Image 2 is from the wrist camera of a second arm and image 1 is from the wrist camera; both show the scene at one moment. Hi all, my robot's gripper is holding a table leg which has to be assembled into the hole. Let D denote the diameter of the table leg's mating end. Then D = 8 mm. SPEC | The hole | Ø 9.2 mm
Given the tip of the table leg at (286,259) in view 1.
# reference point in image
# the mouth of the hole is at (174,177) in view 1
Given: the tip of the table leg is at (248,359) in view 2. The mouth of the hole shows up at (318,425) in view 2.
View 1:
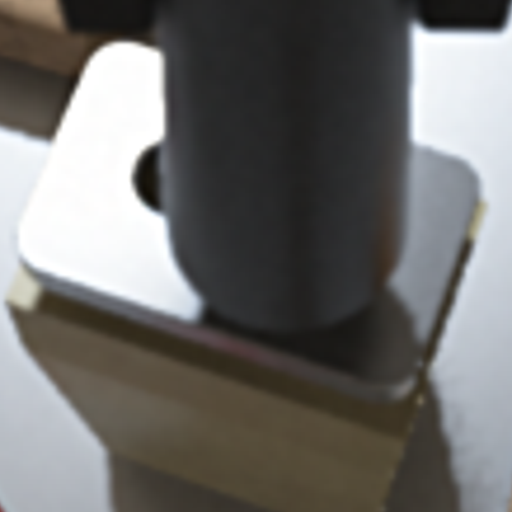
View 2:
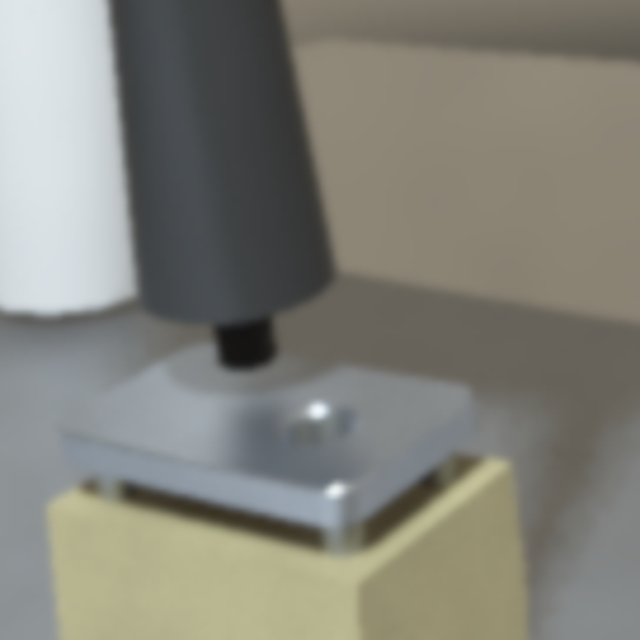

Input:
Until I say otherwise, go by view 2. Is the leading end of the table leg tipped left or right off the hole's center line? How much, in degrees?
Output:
left, 1°
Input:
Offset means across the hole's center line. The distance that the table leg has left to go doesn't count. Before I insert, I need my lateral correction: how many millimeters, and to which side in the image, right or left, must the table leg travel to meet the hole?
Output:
7.3 mm, right
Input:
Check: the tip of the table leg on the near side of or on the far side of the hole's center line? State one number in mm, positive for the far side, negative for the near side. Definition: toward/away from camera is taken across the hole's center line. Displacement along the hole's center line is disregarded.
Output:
15.5
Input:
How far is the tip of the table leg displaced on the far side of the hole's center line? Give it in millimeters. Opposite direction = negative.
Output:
15.5
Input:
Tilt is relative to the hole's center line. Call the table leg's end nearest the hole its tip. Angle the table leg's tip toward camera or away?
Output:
toward
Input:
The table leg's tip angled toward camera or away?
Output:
away
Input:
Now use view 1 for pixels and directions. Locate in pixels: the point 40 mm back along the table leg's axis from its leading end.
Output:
(286,66)
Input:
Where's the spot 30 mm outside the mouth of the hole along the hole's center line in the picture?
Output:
(161,37)
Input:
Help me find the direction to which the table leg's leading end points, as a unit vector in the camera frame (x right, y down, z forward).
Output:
[0.00, 0.28, 0.96]
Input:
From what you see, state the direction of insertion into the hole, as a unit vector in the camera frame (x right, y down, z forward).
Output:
[-0.03, 0.26, 0.97]
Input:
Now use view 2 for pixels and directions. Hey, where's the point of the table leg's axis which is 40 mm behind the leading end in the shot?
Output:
(203,66)
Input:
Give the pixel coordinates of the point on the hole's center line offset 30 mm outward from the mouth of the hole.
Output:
(281,198)
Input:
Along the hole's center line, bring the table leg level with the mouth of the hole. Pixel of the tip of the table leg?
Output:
(252,385)
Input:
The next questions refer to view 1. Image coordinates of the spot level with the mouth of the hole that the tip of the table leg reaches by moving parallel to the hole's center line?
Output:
(285,272)
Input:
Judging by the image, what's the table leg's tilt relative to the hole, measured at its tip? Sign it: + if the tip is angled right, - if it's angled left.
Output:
2°
